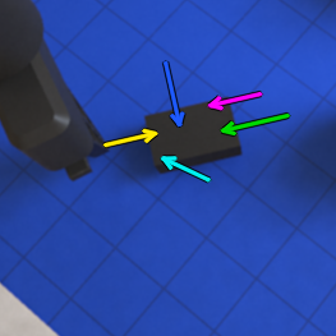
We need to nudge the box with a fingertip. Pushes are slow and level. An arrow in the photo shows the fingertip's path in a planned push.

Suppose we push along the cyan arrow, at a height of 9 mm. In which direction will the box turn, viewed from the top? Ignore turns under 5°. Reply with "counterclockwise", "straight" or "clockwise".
clockwise
